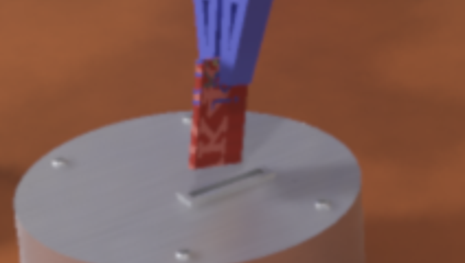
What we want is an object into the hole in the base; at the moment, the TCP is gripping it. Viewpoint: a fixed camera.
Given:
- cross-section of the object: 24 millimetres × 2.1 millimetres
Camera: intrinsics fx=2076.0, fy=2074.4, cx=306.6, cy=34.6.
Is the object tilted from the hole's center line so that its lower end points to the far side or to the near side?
near side
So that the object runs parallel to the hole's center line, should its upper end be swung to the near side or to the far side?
near side
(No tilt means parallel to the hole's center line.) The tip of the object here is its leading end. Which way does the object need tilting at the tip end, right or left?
Right
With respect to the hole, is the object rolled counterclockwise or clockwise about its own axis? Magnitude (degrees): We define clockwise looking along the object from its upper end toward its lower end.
counterclockwise, 22°
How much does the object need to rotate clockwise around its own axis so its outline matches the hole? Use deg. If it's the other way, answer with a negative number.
+22
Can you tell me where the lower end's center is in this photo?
(215, 165)
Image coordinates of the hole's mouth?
(226, 182)
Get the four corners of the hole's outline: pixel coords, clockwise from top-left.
(186, 193), (259, 168), (265, 171), (192, 197)
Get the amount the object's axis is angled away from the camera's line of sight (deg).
81°
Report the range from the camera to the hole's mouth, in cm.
61.5 cm
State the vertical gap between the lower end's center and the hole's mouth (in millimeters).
6.5 mm
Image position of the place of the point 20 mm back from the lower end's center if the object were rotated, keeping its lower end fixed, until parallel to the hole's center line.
(210, 104)
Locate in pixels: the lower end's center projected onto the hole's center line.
(224, 162)
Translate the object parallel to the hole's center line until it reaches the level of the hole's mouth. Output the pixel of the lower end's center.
(217, 185)
